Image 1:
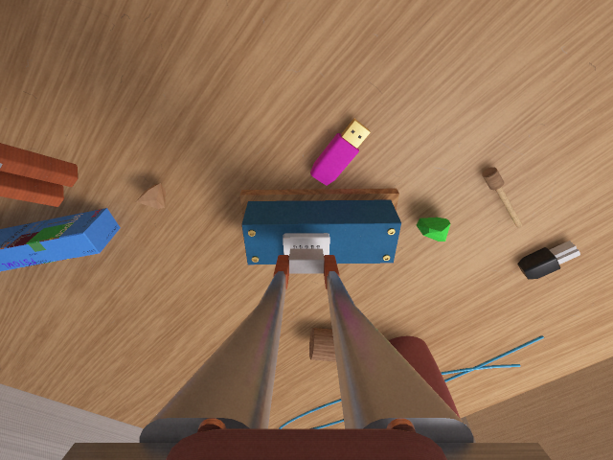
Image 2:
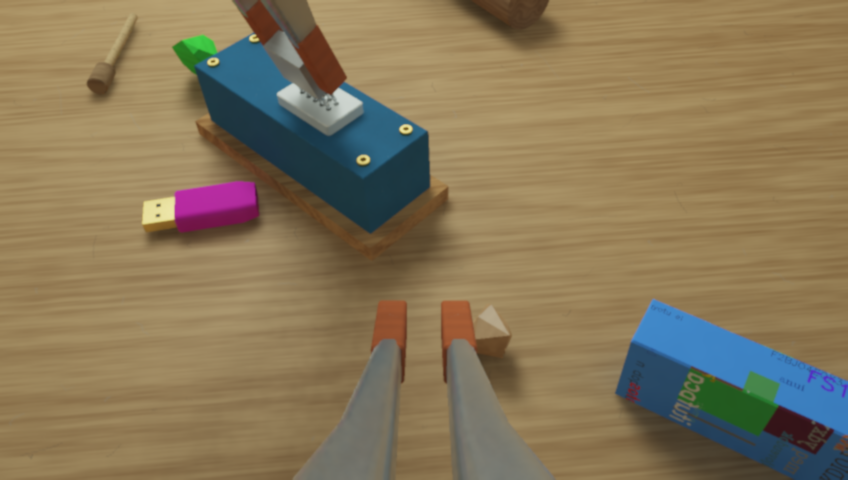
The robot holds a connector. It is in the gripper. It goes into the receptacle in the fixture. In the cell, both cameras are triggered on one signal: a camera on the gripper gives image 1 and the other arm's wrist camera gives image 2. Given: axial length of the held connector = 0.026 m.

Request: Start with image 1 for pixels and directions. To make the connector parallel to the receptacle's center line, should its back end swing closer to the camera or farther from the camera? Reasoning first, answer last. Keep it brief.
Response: Tip at (306, 250)
20 mm back along its center line: (306, 262)
If it were straight, that would be at (306, 273)
The difference has a component of 9.2 px closer to the camera
At about 1.37 px/mm, that's 9.2 / 1.37 = 6.7 mm
Its back end leans asin(6.7 / 20) = 20° that way, so its tip points farther from the camera
Final answer: farther
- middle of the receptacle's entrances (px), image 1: (306, 249)
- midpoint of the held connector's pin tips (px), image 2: (318, 95)
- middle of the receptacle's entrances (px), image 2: (319, 97)
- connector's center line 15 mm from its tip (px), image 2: (302, 69)
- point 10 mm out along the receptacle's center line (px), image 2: (315, 74)
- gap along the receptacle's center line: 1.1 mm
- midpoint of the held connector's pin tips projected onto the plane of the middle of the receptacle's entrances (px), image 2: (319, 97)
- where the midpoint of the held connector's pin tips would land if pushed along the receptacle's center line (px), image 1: (306, 249)
